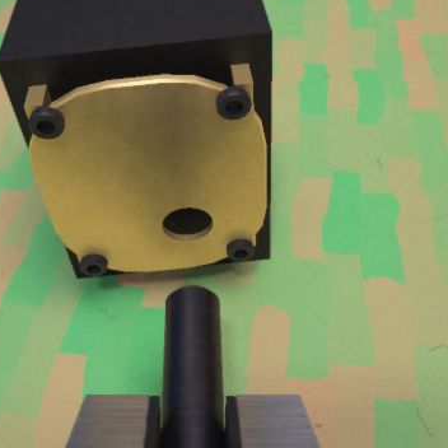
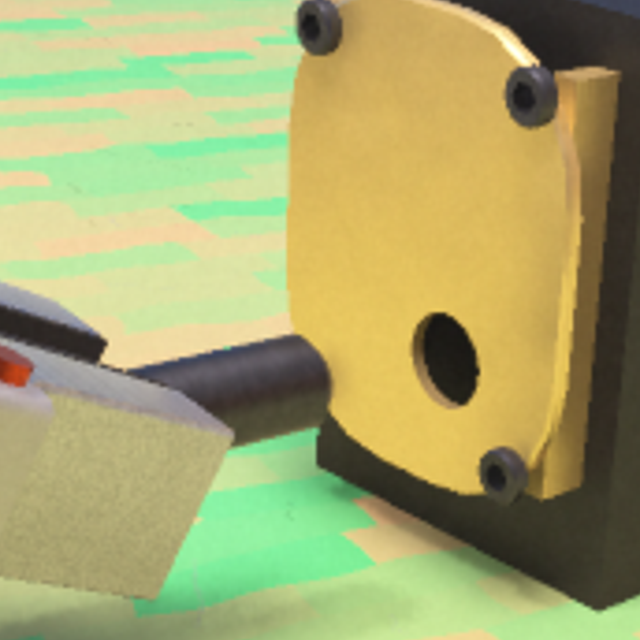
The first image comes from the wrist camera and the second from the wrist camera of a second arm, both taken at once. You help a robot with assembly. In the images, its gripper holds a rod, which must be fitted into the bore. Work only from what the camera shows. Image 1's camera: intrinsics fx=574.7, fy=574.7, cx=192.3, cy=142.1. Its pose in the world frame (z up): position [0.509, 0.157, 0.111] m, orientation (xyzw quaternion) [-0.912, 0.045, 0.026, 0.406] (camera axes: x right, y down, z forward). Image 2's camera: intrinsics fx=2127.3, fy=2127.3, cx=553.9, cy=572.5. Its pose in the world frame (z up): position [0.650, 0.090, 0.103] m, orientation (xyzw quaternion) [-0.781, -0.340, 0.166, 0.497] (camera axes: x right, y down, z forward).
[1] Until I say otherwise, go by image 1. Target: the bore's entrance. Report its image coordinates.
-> [187, 224]
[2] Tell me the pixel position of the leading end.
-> [192, 296]
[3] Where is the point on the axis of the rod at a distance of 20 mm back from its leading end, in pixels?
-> [192, 416]
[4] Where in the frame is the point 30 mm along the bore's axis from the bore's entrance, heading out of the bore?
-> [198, 372]
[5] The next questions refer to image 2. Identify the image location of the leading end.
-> [312, 379]
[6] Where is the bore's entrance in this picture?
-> [444, 360]
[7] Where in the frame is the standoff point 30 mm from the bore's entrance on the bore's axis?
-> [205, 429]
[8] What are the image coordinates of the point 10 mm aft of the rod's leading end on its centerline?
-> [224, 399]
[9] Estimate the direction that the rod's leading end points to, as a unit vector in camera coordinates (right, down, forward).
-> [0.74, -0.25, 0.63]
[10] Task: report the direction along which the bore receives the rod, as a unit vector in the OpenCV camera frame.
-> [0.70, -0.28, 0.66]
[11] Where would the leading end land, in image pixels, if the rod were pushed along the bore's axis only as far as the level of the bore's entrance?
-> [446, 341]
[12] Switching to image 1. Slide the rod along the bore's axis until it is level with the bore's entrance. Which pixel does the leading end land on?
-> [187, 217]
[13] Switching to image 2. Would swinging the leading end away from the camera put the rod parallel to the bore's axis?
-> Yes
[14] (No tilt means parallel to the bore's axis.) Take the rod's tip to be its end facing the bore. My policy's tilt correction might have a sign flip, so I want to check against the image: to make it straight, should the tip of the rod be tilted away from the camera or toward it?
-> The tip should be tilted away from the camera.
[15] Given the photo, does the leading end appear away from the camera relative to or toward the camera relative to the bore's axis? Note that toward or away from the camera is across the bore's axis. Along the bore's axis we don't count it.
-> Toward
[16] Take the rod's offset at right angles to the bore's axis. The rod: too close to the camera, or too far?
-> Too close
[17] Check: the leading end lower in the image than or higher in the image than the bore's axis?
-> Higher
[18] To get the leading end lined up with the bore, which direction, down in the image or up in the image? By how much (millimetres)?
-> Down, 1.8 mm
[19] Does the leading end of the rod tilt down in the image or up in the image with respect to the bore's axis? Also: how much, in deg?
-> Down, 2°
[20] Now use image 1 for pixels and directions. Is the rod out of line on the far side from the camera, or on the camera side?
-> On the camera side, 2.1 mm.
